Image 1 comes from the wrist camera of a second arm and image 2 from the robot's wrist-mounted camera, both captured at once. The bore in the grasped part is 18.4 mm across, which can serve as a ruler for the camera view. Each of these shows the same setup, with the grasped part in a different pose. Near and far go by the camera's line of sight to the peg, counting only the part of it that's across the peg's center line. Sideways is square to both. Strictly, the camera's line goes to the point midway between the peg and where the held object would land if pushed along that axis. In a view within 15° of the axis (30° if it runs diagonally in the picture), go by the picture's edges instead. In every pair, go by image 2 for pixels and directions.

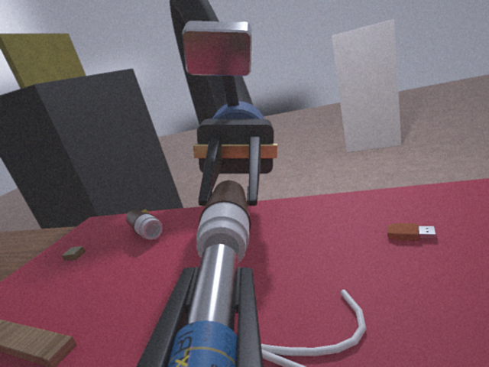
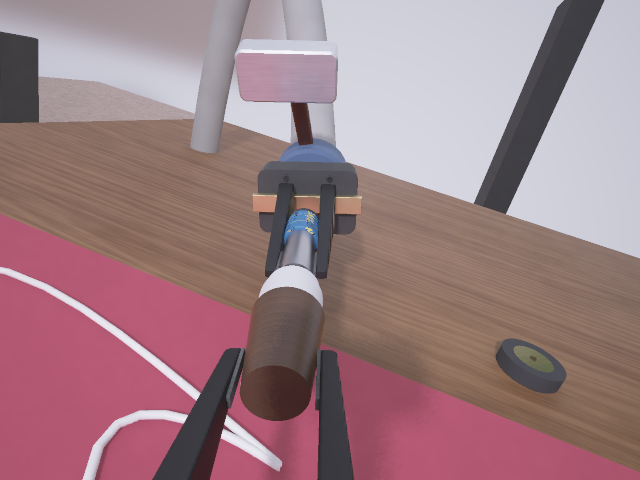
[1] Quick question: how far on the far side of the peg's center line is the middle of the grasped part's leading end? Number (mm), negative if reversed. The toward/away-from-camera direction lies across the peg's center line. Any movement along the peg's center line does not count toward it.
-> 0.0

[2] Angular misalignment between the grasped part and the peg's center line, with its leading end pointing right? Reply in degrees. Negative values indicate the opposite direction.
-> 0

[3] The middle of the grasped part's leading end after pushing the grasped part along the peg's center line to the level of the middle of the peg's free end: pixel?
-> (294, 279)

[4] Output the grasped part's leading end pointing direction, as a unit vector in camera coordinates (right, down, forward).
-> [0.00, -0.38, 0.92]

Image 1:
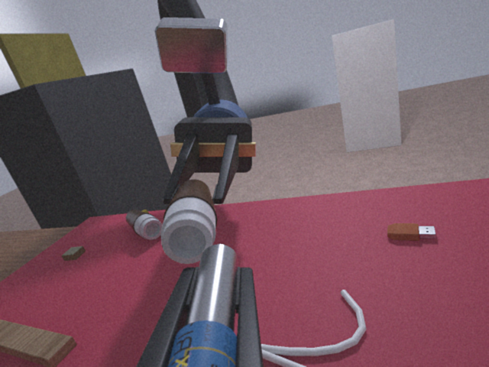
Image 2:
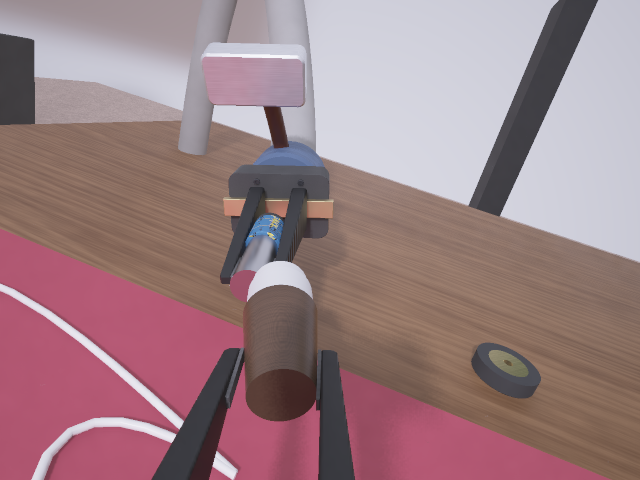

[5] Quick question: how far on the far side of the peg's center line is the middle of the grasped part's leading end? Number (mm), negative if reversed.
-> -10.0

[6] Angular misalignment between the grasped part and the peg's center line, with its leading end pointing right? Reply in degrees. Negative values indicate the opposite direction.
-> -7

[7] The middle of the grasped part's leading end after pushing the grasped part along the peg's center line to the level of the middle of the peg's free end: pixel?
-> (281, 277)

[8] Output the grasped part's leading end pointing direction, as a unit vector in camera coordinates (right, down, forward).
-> [-0.11, -0.43, 0.90]

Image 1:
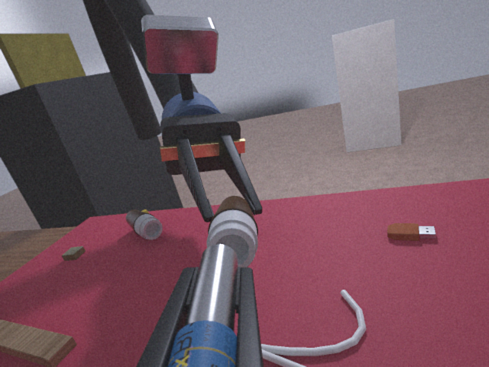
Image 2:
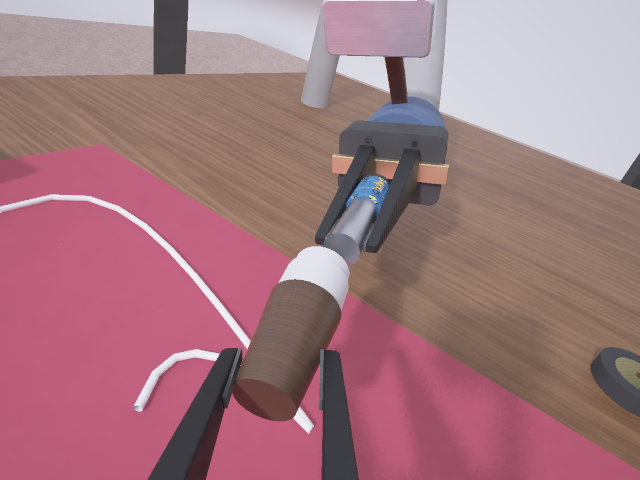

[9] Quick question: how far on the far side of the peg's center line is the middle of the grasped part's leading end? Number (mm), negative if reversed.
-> 5.3

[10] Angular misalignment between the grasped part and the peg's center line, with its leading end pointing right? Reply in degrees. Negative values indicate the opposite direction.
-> -5

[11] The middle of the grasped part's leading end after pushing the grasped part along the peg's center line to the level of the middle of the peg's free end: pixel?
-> (330, 254)

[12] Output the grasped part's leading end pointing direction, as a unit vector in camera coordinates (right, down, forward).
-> [0.27, -0.58, 0.77]

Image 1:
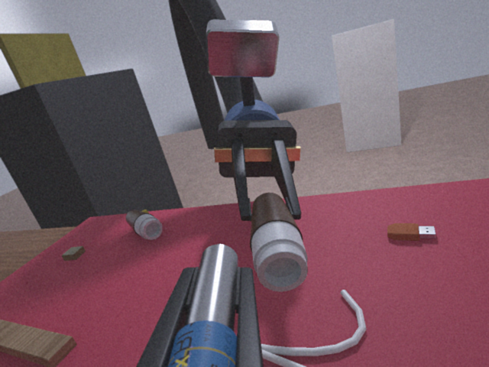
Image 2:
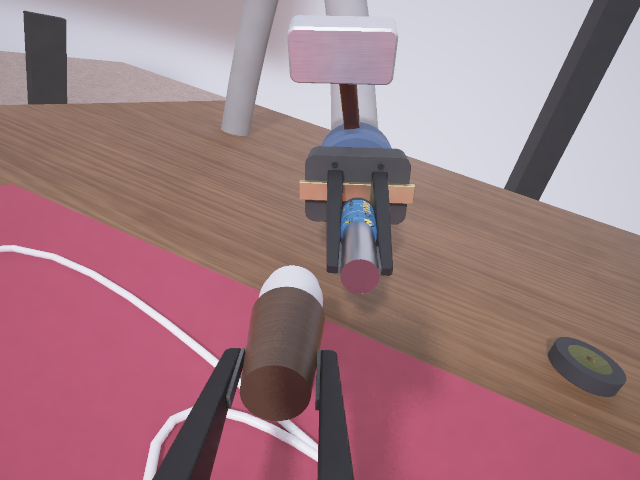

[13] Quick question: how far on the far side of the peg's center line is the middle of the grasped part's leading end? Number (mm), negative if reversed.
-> 10.3

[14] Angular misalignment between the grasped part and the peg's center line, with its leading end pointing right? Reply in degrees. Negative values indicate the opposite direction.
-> -3

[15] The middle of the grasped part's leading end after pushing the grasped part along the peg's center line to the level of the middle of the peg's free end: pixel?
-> (293, 288)

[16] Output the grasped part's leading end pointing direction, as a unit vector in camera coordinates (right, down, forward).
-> [0.00, -0.38, 0.92]
